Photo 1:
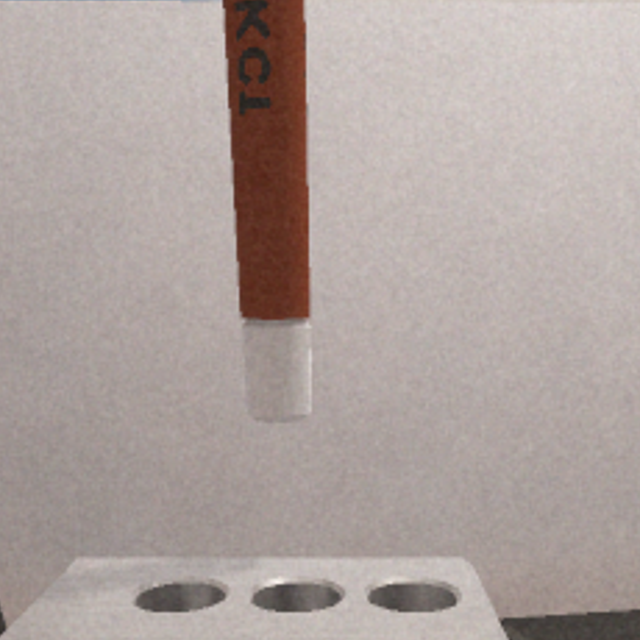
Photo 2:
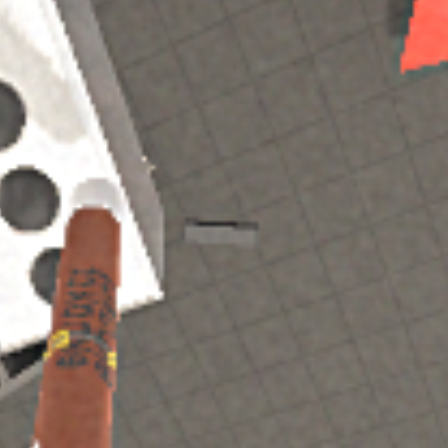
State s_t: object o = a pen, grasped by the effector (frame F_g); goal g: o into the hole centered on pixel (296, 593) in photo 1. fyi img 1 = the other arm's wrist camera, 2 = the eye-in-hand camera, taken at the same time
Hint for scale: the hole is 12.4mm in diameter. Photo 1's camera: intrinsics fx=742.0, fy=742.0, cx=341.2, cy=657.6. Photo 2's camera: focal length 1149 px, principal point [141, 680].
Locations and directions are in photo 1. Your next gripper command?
Move the pen 2 mm right and 17 mm to the near side. Then slide it straight in.
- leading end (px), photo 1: [279, 418]
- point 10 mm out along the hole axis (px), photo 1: [294, 523]
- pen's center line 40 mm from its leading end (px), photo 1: [266, 79]
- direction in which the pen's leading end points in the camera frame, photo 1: [0.00, 0.90, 0.44]
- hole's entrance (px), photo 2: [27, 202]
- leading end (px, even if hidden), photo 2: [96, 202]
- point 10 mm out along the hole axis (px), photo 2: [22, 224]
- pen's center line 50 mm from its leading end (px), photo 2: [81, 345]
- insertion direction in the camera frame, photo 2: [0.02, -0.69, 0.72]
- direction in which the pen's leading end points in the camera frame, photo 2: [0.02, -0.69, 0.72]
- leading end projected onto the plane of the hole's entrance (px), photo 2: [101, 157]
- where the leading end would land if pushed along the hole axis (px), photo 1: [284, 555]
